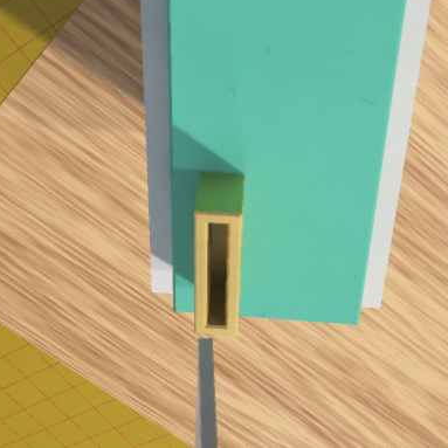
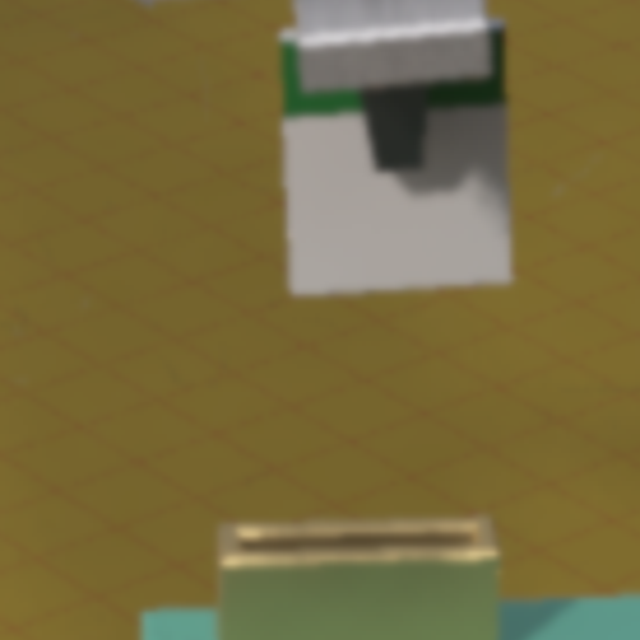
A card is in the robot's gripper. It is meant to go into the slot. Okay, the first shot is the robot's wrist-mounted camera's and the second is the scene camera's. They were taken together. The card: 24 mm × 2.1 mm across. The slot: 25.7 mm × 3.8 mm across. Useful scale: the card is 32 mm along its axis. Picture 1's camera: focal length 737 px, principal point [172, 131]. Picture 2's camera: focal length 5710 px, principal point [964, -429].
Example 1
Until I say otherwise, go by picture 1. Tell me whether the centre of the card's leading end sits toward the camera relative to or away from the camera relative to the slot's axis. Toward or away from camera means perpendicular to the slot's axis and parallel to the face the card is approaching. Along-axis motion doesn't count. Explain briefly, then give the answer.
Picture 1: leading end at [203, 389], slot at [216, 278]
Picture 2: leading end at [401, 284], slot at [358, 537]
Let g be the gap along the axis, d the offset away from picture 1's camera, and s the offset to the right in picture 1
s ≈ -0.3 mm
In picture 1 it looks 17.2 mm out along the axis: 0.66 g + 0.75 d = 17.2
In picture 2 it looks 27.2 mm out along the axis: 0.88 g - 0.47 s = 27.2
Solving: g = 30.7 mm, d = -4.1 mm
Answer: Toward
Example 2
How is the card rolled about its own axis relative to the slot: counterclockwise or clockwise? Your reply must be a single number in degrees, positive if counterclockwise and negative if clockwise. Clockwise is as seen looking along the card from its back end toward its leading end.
-1
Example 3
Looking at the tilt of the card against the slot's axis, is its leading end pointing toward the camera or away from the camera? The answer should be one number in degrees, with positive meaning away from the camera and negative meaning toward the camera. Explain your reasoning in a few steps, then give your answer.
If it were straight, the card would be seen about 49° from end-on
It's seen about 53° from end-on
Its back end leans 53 - 49 = 4° away from the camera, so its leading end points toward the camera
Answer: -4
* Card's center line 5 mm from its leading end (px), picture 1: [204, 417]
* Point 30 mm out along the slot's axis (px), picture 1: [203, 403]
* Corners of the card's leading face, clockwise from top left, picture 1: [198, 337], [212, 337], [207, 436], [195, 436]
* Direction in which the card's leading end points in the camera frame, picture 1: [0.01, -0.55, 0.84]
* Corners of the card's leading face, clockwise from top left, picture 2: [290, 286], [510, 272], [511, 282], [291, 296]
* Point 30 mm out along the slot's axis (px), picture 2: [364, 291]
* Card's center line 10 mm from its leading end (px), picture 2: [398, 206]
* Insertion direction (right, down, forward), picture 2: [-0.06, 0.95, 0.32]
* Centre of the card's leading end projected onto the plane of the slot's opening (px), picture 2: [394, 536]
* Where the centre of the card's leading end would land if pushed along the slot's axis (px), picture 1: [216, 262]
